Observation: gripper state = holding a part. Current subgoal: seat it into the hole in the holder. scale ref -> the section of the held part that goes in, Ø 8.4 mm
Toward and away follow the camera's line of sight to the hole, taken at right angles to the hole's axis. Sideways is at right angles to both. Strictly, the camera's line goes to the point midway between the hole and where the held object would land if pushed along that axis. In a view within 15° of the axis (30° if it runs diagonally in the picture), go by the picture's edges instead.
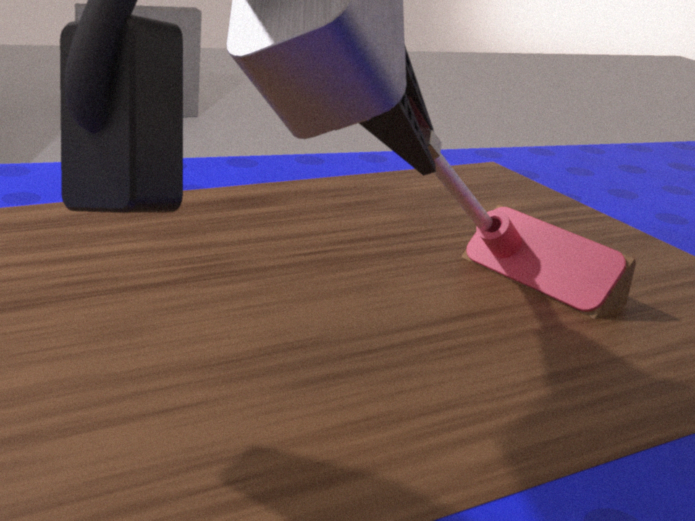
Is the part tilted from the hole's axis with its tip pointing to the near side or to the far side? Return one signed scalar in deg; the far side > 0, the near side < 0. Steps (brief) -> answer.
If it were straight, the part would be seen about 39° from end-on
It's seen about 37° from end-on
Its back end leans 39 - 37 = 2° to the near side, so its tip points to the far side
Answer: 2
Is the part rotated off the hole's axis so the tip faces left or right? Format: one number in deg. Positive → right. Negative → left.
2
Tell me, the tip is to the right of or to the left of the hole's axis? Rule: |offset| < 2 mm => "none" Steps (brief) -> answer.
Tip at (484, 223), hole at (492, 224)
Gap along the axis ≈ 0.4 mm
Pushed straight in, it lands at (485, 223)
Its miss has a component of 5.9 px left
Scale that way ≈ 1.95 px/mm
Offset = 5.9 / 1.95 = 3.0 mm
Answer: left
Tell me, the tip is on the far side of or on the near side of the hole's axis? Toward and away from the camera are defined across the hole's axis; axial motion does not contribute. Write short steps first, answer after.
Tip at (484, 223), hole at (492, 224)
Gap along the axis ≈ 0.4 mm
Pushed straight in, it lands at (485, 223)
Its miss has a component of 4.8 px to the far side
Scale that way ≈ 1.5 px/mm
Offset = 4.8 / 1.5 = 3.2 mm
Answer: far side
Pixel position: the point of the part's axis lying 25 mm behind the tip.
(466, 199)
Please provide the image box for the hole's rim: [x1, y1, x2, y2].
[484, 217, 500, 231]
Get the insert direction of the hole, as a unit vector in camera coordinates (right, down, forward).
[0.46, 0.49, 0.74]
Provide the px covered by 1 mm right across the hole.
2.0
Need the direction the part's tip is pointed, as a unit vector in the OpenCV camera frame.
[0.48, 0.44, 0.76]
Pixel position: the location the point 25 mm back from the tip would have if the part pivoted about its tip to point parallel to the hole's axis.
(466, 197)
